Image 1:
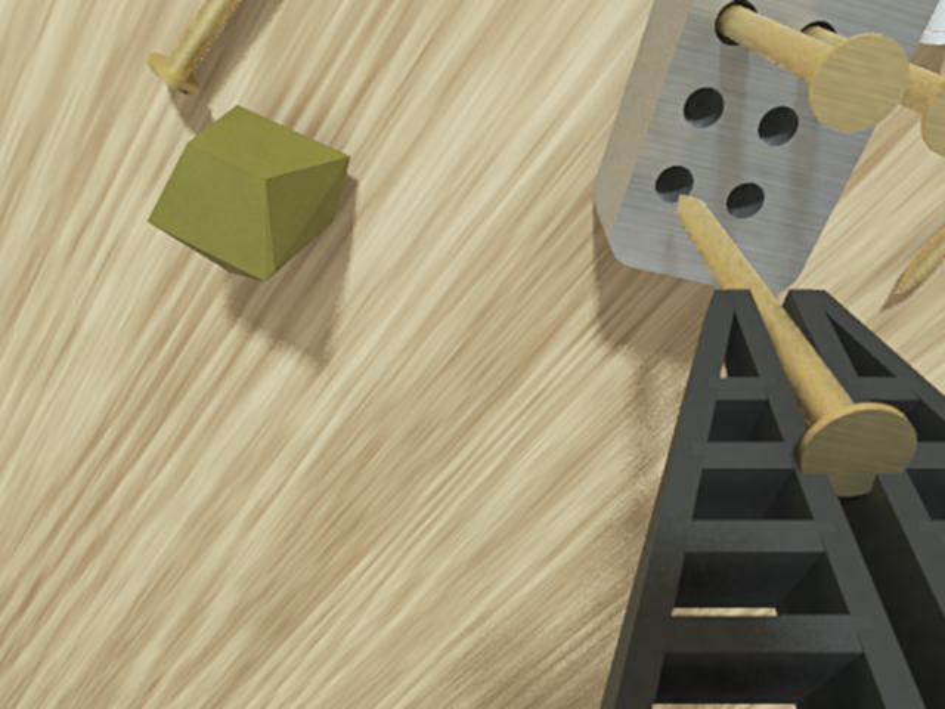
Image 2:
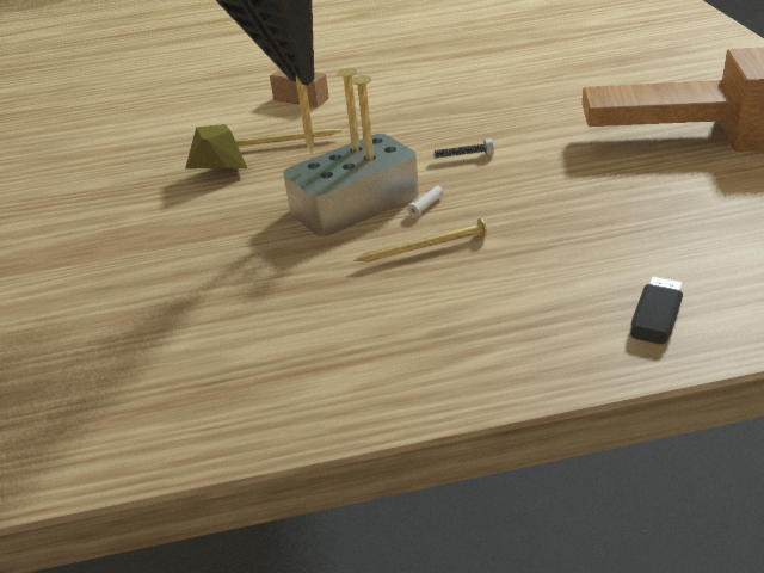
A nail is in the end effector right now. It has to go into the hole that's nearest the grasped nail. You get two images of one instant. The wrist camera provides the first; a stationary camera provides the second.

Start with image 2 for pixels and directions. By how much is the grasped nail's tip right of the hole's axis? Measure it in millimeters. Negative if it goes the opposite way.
0
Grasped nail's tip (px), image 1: (681, 196)
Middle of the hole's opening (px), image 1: (674, 184)
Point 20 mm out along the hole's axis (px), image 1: (700, 221)
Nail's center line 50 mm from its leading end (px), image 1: (769, 325)
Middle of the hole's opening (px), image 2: (313, 165)
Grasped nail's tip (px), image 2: (311, 153)
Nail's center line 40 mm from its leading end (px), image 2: (302, 91)
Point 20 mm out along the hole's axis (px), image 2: (309, 135)
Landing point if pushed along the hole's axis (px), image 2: (313, 165)
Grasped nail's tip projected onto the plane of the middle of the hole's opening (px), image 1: (671, 183)
